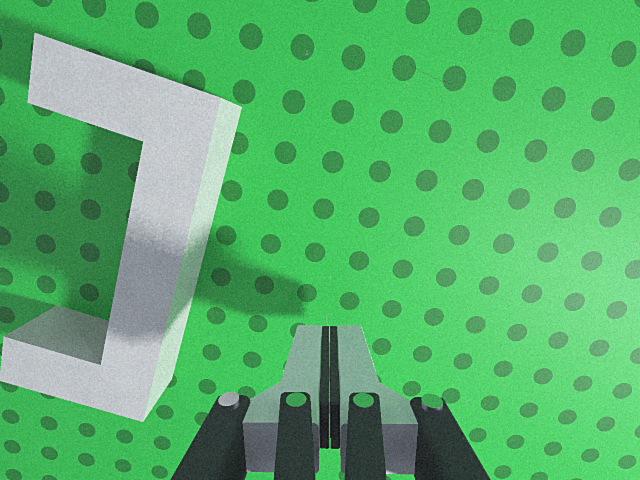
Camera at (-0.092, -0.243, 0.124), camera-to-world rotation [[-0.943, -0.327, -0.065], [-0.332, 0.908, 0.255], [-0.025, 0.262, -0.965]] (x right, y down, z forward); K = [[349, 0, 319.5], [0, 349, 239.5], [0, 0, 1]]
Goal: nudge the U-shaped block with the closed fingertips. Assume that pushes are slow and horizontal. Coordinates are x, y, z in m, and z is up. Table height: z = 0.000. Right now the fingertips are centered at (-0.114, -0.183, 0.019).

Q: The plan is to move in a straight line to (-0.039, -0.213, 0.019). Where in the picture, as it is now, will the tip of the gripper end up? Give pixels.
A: (129, 184)

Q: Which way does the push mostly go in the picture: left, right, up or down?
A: left

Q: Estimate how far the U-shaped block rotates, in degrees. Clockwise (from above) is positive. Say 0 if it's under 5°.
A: -28
